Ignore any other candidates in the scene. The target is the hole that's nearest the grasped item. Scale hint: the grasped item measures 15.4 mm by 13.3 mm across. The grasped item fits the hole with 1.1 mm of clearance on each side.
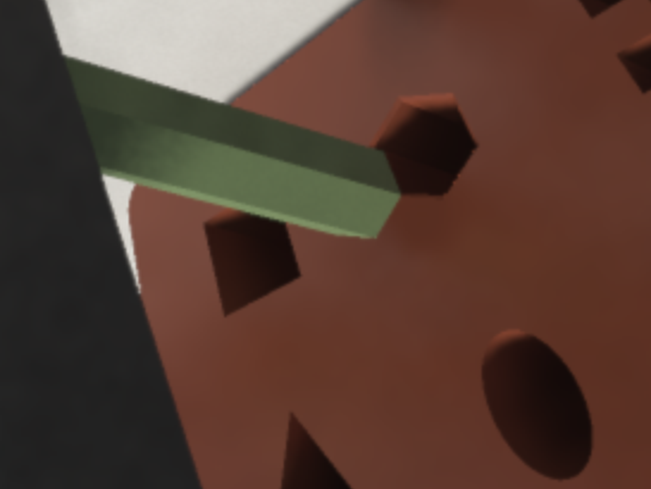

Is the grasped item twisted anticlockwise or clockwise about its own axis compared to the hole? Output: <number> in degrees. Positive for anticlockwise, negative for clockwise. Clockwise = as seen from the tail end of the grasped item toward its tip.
0
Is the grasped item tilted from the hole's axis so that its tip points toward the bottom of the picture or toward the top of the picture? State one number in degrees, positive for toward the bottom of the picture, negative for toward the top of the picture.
-1
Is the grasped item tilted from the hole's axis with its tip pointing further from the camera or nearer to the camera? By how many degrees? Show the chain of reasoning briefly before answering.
Tip at [359, 193]
30 mm back along its center line: [203, 150]
If it were straight, that would be at [210, 147]
The difference has a component of 5.7 px further from the camera
At about 4.56 px/mm, that's 5.7 / 4.56 = 1.3 mm
Its tail end leans asin(1.3 / 30) = 2° that way, so its tip points nearer to the camera
=> Nearer, 2 degrees
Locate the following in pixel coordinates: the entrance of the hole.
[419, 145]
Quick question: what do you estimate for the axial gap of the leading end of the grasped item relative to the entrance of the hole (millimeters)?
7.7 mm
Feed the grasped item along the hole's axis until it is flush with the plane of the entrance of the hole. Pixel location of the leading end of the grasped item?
[393, 204]
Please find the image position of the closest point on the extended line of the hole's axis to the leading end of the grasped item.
[385, 133]
